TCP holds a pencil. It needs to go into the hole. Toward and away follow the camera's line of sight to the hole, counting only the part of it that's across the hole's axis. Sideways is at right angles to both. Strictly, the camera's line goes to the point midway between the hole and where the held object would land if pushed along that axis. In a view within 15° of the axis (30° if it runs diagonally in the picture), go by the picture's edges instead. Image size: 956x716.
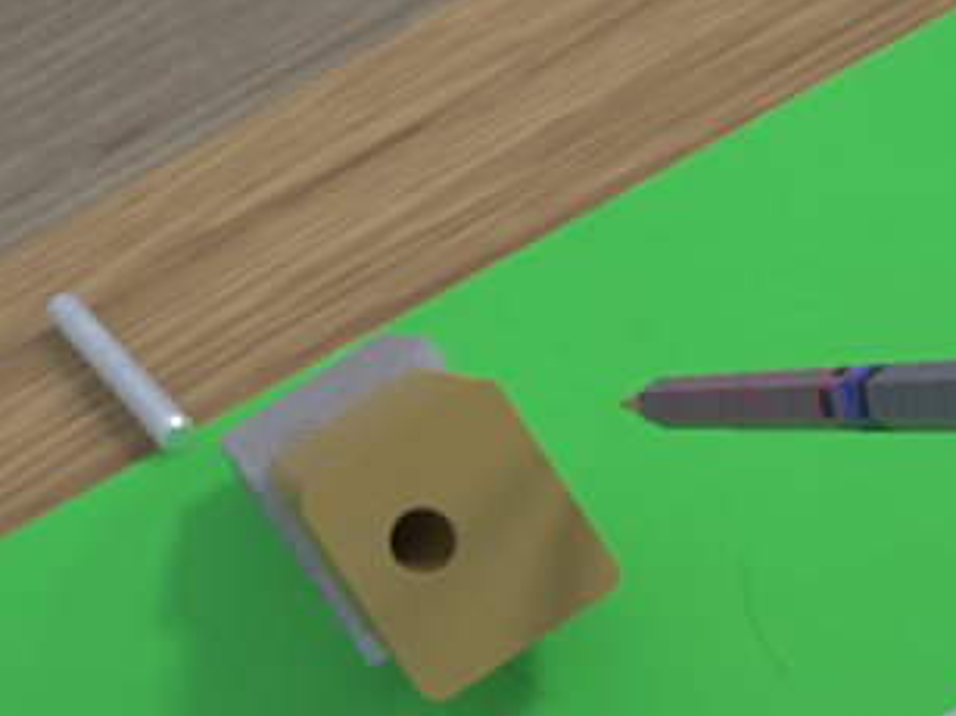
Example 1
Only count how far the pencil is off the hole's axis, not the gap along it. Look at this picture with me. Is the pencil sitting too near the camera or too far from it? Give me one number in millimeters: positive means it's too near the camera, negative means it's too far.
-17 mm

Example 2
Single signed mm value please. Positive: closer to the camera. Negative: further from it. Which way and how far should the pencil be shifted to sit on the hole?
17

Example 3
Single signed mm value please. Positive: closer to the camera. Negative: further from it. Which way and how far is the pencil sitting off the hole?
-17

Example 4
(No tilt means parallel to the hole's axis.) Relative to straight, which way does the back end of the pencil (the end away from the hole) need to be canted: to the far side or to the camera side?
Camera side

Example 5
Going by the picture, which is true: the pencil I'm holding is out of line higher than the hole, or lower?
higher

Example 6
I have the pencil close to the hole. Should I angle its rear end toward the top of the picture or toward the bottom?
Bottom
